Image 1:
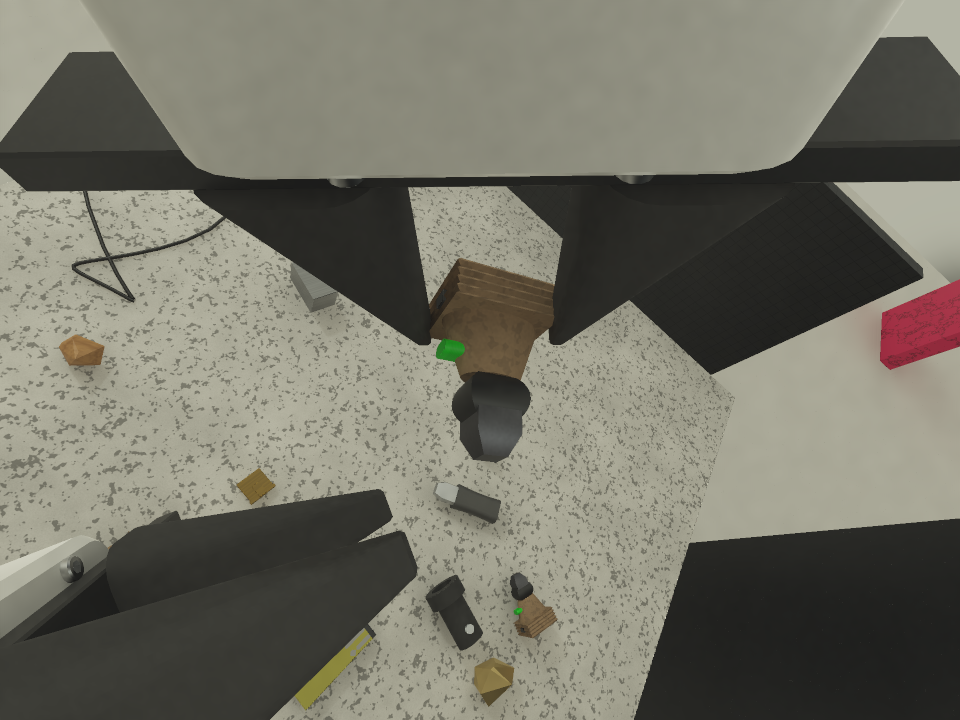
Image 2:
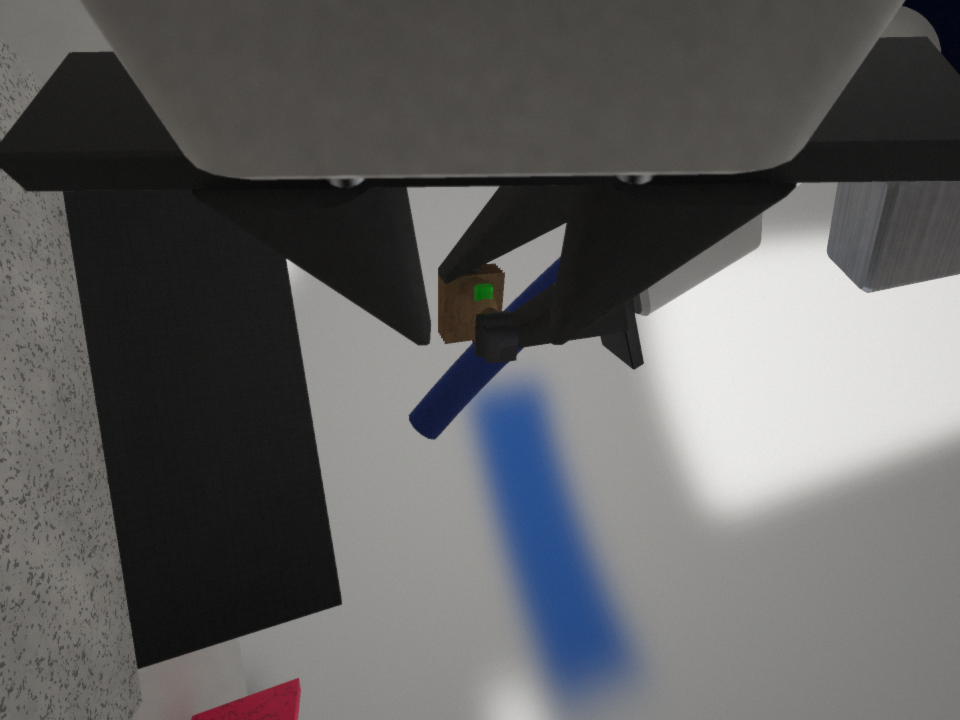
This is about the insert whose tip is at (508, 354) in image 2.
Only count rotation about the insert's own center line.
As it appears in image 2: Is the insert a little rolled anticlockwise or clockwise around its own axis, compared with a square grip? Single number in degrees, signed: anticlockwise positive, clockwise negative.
-25
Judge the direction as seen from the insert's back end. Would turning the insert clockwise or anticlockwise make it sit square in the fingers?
clockwise
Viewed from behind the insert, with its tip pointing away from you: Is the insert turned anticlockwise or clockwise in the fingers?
anticlockwise
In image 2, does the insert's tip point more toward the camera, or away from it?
toward
